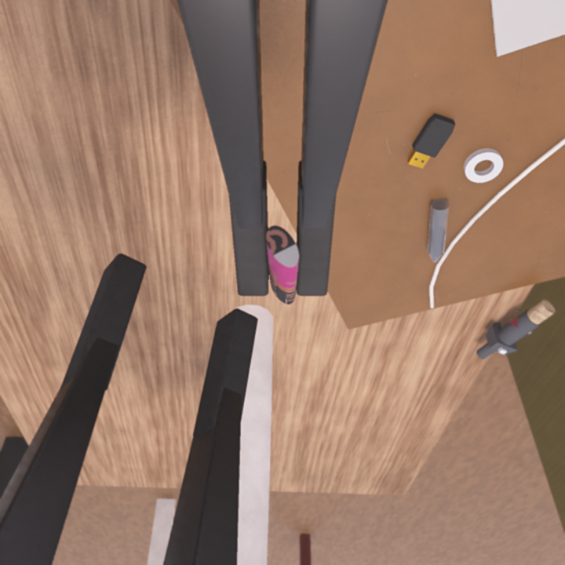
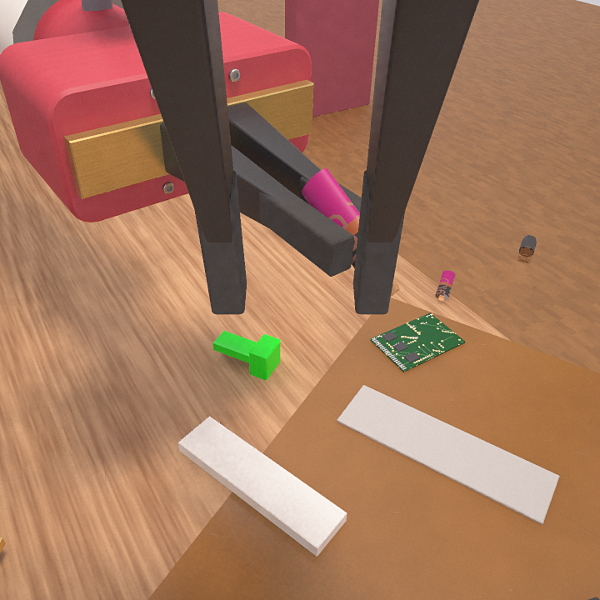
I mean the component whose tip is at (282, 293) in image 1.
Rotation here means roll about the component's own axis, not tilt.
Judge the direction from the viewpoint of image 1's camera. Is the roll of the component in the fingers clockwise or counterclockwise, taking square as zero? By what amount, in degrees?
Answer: 28 deg counterclockwise
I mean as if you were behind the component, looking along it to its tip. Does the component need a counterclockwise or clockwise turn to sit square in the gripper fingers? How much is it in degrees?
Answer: 28 deg clockwise
